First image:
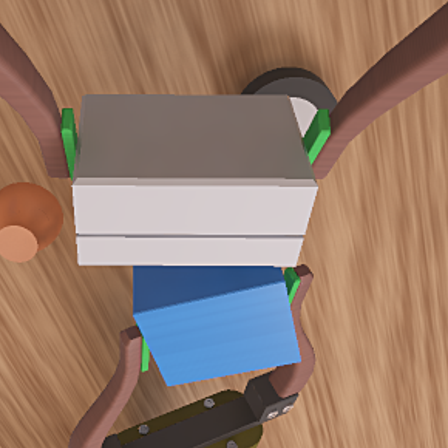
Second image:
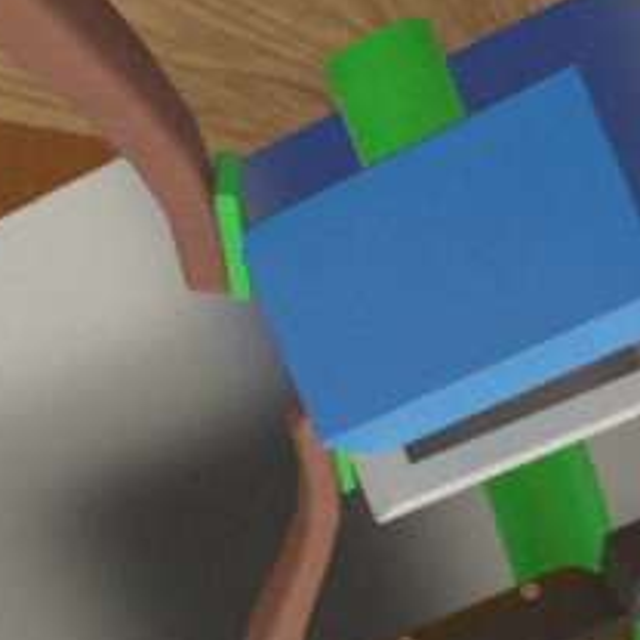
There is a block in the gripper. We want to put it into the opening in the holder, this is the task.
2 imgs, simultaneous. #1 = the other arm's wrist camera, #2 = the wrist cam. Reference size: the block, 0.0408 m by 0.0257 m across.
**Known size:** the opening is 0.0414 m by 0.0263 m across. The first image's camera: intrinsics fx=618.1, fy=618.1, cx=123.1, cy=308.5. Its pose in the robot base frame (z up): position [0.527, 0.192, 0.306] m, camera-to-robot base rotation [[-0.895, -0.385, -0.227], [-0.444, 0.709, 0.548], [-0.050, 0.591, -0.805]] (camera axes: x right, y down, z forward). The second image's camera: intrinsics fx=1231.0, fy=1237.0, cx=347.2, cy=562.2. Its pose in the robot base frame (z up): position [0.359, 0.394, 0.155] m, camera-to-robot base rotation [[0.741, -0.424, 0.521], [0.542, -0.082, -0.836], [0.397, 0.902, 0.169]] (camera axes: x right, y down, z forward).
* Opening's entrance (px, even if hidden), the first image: [183, 216]
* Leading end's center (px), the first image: [202, 264]
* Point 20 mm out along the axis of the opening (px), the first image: [178, 272]
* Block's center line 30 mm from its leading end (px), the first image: [224, 331]
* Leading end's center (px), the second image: [480, 307]
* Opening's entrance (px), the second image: [501, 332]
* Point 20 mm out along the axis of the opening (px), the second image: [531, 293]
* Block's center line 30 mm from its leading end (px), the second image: [450, 268]
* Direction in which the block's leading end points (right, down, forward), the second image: [0.21, -0.06, 0.98]
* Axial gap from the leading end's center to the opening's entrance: 18.2 mm
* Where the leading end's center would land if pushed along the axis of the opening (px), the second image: [457, 341]
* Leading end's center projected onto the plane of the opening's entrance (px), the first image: [209, 213]
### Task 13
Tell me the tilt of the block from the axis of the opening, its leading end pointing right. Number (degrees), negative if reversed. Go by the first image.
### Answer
-18
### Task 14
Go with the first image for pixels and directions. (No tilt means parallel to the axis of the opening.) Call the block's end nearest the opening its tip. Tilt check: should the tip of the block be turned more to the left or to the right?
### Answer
right
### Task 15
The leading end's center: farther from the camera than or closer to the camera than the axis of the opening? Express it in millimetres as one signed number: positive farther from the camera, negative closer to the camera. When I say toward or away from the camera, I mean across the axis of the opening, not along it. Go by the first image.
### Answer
+2.1
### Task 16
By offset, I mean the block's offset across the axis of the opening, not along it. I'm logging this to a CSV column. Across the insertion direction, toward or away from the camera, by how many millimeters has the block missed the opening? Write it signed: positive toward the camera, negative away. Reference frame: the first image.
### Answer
-2.1
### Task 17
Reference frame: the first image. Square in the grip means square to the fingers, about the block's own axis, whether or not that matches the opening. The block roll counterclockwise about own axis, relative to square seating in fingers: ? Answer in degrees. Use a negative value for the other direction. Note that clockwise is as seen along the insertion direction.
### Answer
+23
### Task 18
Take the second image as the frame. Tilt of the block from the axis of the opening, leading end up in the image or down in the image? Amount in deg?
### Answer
Up, 8°
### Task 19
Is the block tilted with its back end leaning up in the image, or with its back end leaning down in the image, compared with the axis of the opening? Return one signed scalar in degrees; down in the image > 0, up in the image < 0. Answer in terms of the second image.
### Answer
+8
